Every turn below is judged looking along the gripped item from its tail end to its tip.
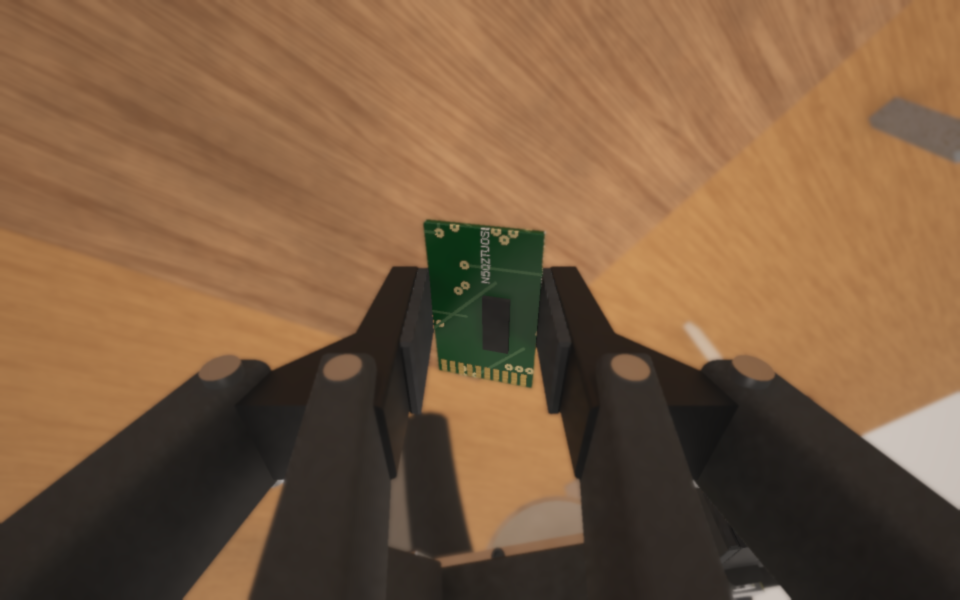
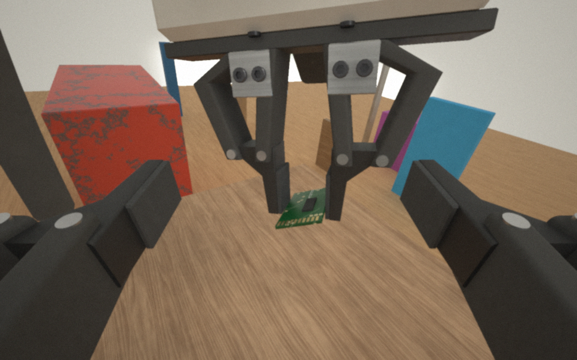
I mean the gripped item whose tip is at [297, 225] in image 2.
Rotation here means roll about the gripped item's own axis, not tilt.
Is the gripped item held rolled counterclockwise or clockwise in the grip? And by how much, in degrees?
clockwise, 16°
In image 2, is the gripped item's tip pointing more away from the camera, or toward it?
toward
